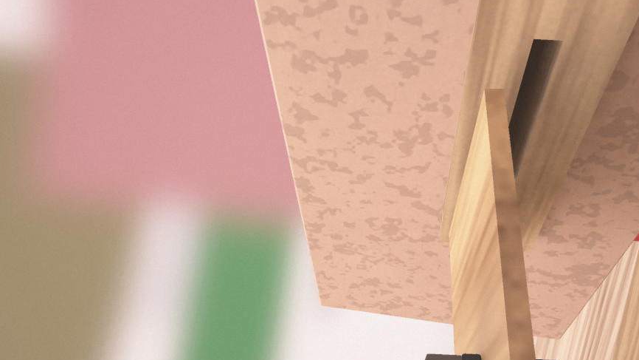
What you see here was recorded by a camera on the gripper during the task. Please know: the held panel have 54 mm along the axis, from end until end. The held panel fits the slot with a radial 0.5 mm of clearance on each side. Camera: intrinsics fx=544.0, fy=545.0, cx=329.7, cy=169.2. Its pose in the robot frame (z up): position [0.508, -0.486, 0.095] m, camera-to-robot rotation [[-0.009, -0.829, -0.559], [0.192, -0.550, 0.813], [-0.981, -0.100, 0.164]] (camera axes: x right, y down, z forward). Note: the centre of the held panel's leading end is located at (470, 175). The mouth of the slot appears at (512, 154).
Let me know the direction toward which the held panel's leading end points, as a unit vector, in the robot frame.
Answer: [0.43, 0.90, 0.10]
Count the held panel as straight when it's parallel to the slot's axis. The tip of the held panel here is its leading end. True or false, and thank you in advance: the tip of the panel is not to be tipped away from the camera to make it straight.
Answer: False
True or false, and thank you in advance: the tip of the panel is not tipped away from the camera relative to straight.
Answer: True
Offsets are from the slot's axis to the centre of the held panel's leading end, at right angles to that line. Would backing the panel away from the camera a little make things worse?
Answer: Yes
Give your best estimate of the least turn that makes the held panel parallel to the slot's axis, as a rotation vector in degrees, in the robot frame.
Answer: [-5, 2, 6]
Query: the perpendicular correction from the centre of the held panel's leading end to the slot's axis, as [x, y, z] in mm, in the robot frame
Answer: [2.8, -1.0, -5.5]
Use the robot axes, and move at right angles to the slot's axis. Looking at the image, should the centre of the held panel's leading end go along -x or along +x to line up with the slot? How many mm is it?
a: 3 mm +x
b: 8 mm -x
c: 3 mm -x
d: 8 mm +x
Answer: a
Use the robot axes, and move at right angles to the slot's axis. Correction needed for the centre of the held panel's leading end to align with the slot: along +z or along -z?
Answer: -z
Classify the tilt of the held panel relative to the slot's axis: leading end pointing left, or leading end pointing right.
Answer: left
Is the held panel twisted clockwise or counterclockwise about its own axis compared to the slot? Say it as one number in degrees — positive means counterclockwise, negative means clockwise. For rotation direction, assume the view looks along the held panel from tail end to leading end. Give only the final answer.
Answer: 0
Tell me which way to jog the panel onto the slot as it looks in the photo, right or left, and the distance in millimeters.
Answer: Right, 6 millimeters
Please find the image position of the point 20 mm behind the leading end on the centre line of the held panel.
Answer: (480, 311)
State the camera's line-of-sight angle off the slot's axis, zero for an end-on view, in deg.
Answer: 51°
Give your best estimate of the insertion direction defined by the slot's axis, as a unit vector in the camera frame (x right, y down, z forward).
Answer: [0.18, -0.79, 0.58]
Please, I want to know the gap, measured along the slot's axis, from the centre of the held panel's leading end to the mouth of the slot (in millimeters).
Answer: 2 mm
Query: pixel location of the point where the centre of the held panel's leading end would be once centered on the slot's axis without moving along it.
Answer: (513, 167)
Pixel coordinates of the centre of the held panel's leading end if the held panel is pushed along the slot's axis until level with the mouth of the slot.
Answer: (470, 162)
